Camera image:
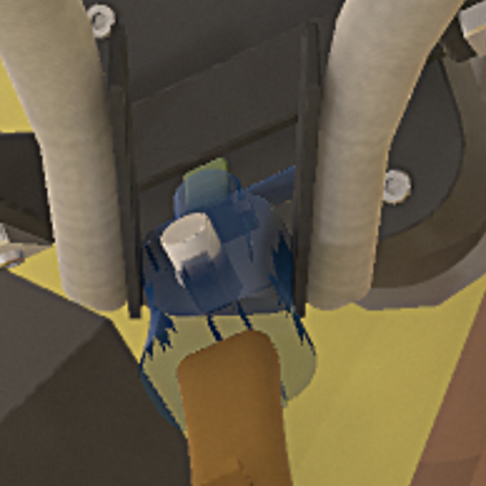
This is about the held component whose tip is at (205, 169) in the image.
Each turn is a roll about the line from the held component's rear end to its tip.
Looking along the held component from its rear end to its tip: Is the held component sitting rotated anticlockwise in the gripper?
Yes

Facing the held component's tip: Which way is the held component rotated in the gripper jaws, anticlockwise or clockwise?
Clockwise
